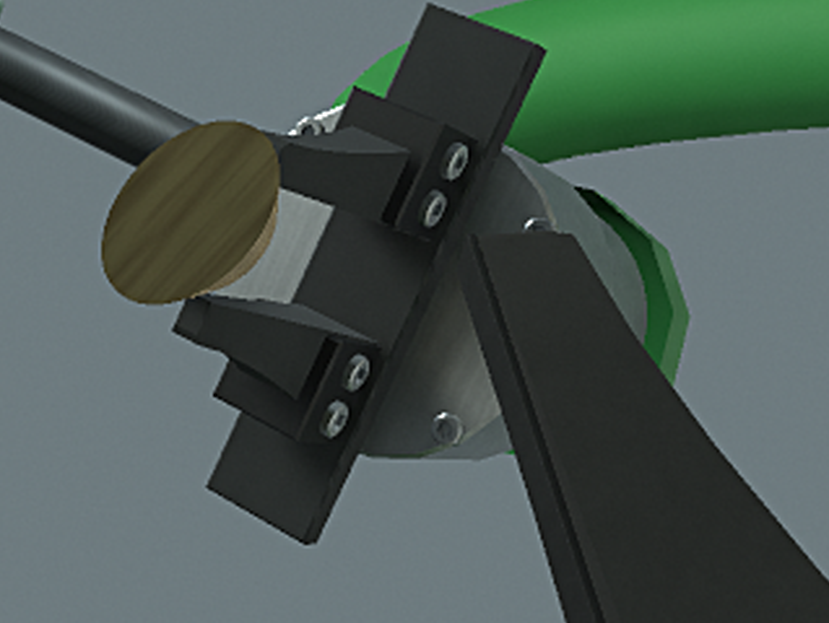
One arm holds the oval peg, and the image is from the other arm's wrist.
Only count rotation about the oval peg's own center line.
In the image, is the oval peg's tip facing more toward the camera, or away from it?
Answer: Toward
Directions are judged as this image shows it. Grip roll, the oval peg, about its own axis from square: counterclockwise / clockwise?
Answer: Clockwise
